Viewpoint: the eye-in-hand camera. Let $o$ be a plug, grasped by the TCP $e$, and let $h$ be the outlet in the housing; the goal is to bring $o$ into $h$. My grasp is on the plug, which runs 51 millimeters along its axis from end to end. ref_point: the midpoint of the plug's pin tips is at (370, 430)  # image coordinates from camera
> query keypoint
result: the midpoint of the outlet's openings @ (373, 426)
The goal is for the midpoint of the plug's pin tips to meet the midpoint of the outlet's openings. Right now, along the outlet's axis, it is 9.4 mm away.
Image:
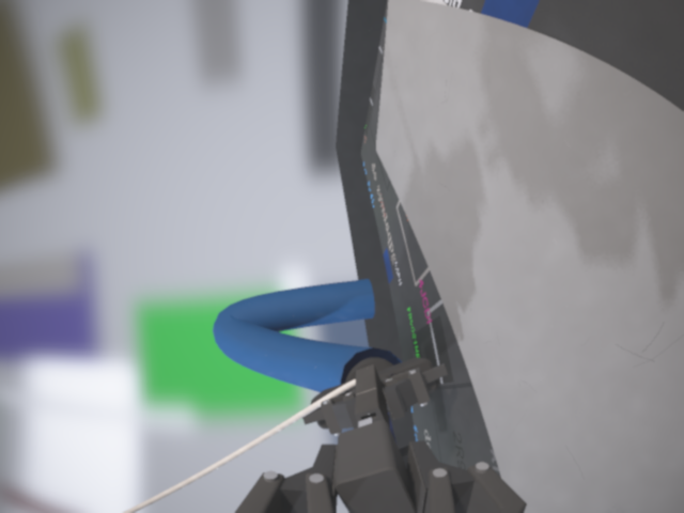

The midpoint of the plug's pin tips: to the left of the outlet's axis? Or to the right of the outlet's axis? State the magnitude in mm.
Left, 2 mm
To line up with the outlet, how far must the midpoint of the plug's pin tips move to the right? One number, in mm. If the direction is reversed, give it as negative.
2
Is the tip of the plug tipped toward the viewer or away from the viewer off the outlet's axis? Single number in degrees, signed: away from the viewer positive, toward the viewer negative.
5.1
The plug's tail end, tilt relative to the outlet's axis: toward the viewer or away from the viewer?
Toward
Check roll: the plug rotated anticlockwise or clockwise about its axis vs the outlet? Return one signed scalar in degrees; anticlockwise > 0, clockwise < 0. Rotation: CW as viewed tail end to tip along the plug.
-0.1
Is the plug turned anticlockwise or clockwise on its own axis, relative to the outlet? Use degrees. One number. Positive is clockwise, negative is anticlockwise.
0.1
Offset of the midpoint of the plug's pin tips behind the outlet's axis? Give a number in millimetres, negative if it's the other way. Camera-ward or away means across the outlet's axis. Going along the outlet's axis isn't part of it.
-4
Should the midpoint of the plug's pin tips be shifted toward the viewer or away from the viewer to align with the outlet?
Away
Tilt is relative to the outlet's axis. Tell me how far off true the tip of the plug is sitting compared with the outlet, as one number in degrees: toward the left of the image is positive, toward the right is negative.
1.7°
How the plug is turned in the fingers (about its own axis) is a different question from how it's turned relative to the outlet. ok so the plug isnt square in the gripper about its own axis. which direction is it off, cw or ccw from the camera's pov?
ccw
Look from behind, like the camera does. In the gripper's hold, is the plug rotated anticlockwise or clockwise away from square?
It's rotated anticlockwise by 20.8 degrees.
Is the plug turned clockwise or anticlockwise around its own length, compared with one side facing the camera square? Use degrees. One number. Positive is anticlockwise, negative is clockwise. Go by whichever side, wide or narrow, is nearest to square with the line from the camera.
15.0
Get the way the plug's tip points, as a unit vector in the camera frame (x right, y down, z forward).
[0.03, -0.01, 1.00]
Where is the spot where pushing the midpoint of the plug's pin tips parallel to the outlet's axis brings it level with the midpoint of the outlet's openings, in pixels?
(369, 419)
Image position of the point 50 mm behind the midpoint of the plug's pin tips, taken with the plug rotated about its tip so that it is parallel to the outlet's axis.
(373, 511)
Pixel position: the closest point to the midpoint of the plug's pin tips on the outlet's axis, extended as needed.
(374, 437)
